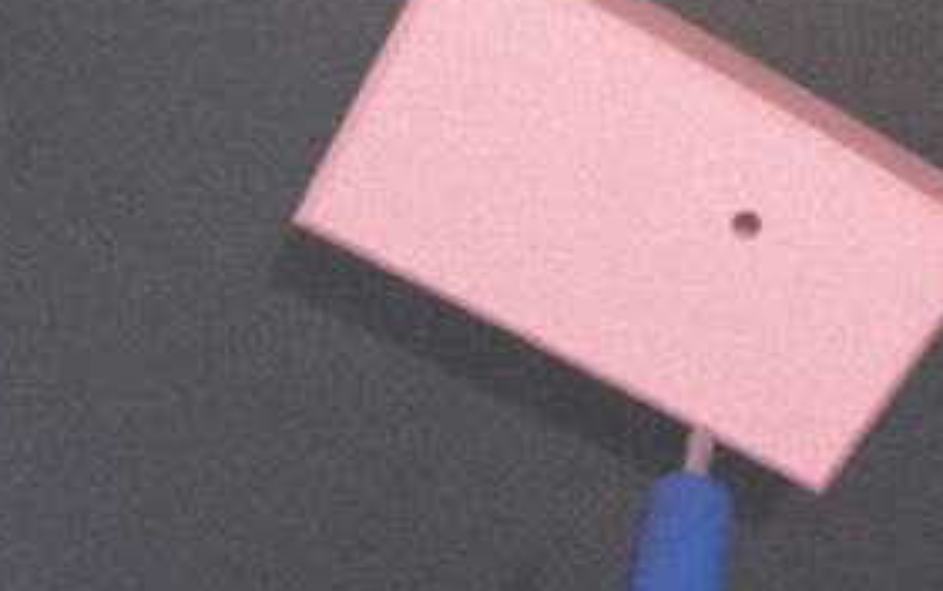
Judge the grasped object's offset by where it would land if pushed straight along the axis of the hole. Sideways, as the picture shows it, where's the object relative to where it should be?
Too far left
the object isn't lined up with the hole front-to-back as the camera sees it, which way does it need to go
forward, toward the camera
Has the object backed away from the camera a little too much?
Yes
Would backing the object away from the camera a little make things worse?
Yes
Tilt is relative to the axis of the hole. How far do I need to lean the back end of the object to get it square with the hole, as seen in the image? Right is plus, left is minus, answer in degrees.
6°
